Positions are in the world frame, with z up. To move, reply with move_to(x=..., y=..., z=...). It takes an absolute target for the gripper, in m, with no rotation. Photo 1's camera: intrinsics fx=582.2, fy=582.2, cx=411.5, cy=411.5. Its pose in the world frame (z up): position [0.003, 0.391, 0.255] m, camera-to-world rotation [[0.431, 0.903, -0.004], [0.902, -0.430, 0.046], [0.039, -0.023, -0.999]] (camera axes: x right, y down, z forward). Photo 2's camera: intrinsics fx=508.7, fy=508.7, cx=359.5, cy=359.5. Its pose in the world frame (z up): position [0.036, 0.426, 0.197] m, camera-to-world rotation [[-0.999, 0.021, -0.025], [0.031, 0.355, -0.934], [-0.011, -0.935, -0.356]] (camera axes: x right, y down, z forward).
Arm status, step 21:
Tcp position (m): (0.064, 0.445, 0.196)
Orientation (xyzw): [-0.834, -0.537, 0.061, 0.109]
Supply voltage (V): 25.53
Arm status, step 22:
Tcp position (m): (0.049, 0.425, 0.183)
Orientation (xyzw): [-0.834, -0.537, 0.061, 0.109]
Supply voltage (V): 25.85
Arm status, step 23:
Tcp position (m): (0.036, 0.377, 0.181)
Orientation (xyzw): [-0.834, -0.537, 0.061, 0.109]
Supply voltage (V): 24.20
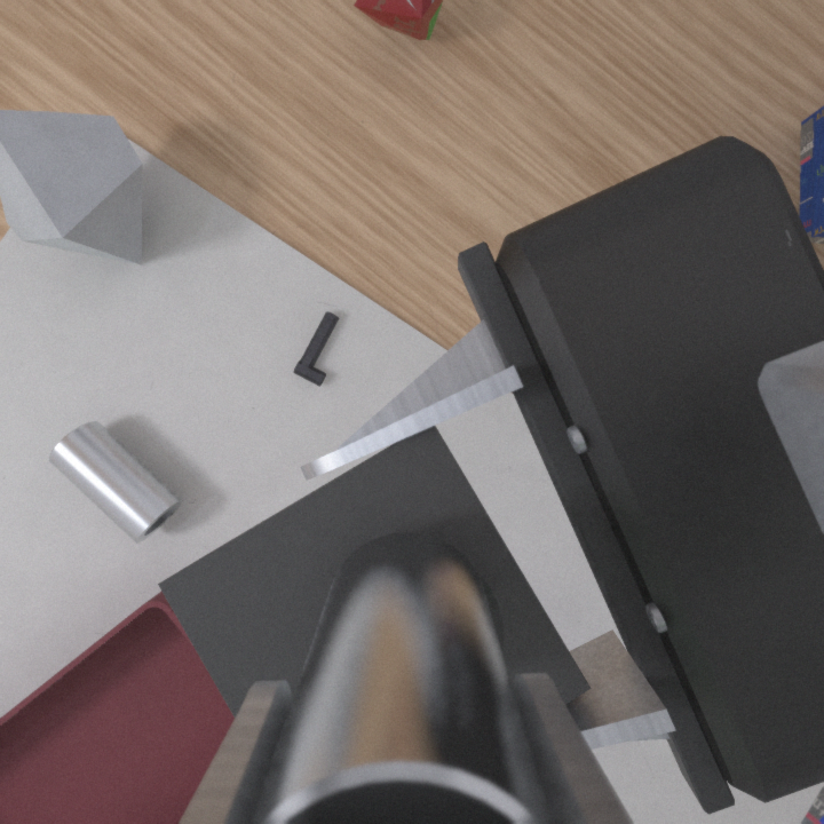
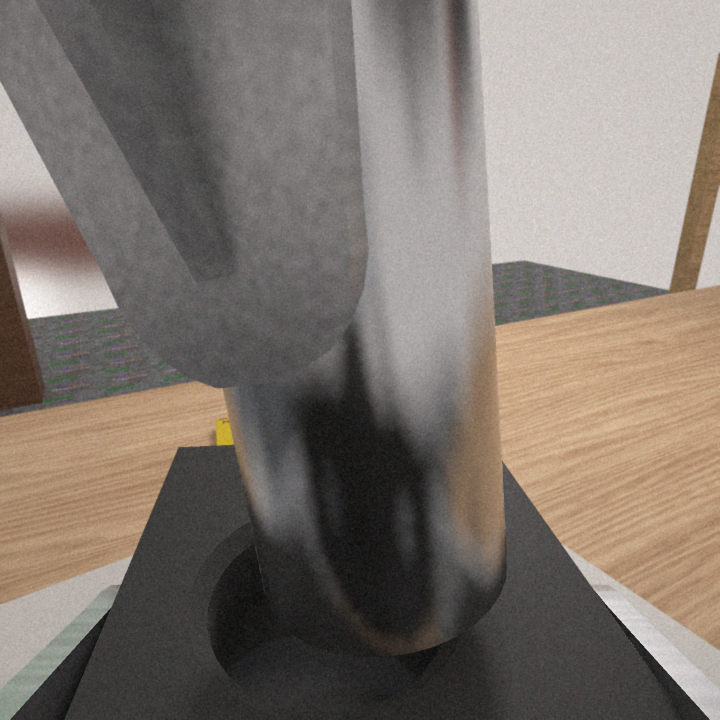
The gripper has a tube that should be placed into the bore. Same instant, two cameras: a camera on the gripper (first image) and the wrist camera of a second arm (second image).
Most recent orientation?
[-0.834, -0.537, 0.061, 0.109]

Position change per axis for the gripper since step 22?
(-0.013, -0.048, -0.002)
